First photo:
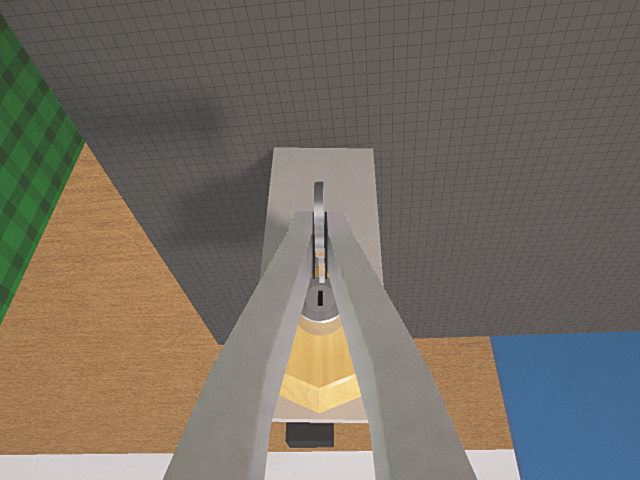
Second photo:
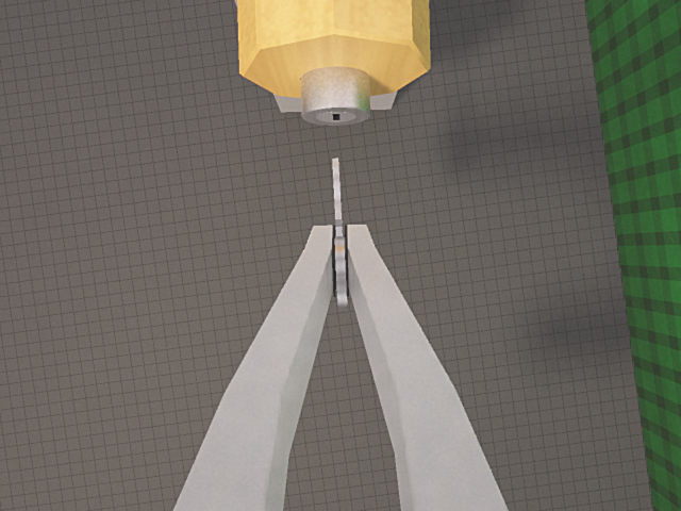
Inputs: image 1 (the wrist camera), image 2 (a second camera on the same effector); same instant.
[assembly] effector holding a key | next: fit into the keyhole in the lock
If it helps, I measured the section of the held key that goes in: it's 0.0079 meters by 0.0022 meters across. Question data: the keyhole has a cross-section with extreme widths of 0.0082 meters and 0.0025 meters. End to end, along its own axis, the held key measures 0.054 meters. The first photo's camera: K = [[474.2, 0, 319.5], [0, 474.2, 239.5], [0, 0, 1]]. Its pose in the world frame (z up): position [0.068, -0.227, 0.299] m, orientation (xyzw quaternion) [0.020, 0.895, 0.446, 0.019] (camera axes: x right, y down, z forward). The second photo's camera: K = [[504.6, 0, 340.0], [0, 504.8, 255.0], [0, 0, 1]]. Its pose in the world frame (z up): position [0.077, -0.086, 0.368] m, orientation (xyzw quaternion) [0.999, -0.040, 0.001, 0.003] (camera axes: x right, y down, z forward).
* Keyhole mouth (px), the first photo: [320, 298]
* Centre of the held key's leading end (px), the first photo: [322, 280]
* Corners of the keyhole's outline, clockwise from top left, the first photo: [317, 290], [323, 290], [323, 306], [317, 305]
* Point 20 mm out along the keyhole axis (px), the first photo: [320, 274]
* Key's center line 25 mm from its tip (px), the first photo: [320, 245]
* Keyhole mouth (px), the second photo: [336, 117]
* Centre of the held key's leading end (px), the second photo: [335, 158]
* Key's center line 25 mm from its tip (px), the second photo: [339, 229]
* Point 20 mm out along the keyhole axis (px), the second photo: [337, 173]
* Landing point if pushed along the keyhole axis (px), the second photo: [334, 117]
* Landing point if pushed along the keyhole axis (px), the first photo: [322, 298]
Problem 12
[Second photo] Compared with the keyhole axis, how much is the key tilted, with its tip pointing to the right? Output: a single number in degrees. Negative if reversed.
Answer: -1
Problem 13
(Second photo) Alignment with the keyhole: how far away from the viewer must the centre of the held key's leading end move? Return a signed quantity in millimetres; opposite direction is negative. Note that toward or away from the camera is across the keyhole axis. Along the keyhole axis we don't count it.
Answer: 0
